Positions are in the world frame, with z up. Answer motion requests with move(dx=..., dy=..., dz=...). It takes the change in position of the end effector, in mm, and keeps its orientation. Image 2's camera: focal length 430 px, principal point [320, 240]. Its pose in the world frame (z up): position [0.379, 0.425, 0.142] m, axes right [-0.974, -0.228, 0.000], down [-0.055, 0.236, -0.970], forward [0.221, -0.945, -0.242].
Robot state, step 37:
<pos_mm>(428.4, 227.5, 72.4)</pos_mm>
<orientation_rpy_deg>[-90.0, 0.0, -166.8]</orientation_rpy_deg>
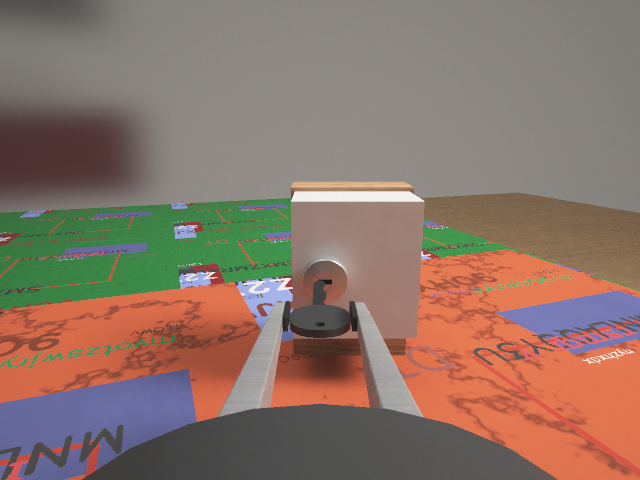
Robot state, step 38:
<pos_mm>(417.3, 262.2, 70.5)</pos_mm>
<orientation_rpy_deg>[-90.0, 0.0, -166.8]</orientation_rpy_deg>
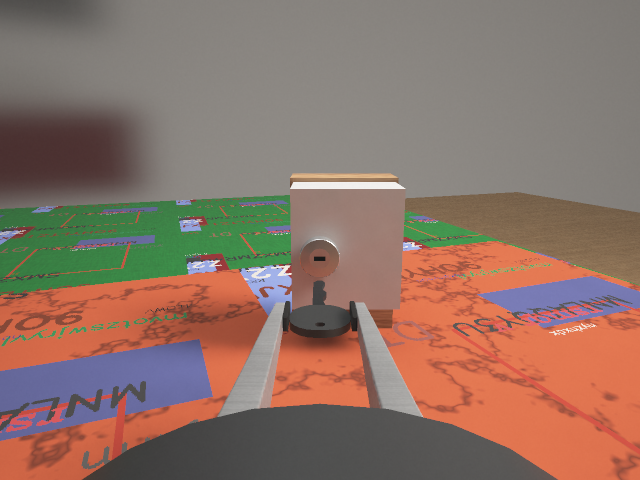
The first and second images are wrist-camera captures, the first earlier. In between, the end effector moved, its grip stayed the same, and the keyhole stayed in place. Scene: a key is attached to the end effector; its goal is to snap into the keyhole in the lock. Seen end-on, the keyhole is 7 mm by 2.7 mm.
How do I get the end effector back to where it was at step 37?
move(dx=11.1, dy=-34.7, dz=1.9)

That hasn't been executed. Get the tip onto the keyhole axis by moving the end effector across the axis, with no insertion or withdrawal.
move(dx=0.1, dy=0.0, dz=0.1)
